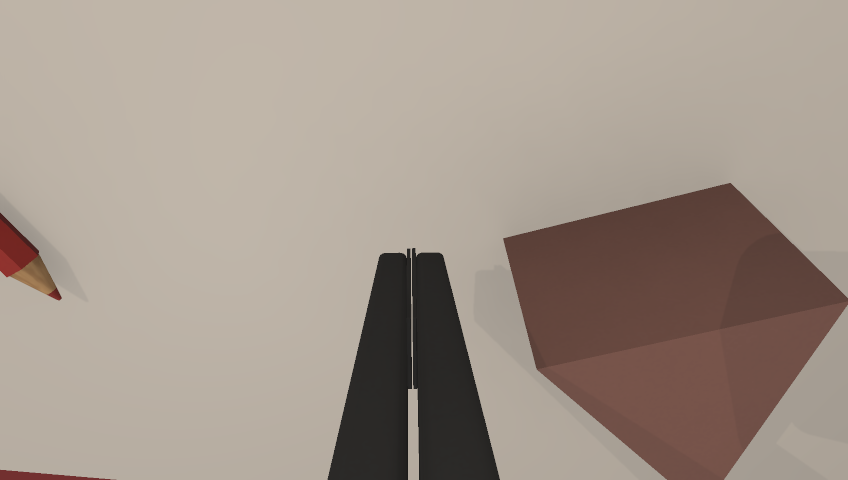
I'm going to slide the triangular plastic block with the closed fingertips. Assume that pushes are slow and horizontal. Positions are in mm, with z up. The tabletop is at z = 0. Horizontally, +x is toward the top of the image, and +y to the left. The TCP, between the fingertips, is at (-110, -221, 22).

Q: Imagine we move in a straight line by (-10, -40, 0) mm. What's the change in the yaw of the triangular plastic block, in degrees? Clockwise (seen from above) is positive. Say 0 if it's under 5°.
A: 0

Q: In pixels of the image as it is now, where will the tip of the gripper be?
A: (620, 323)

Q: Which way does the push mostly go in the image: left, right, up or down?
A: right

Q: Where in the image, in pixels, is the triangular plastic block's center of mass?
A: (652, 324)
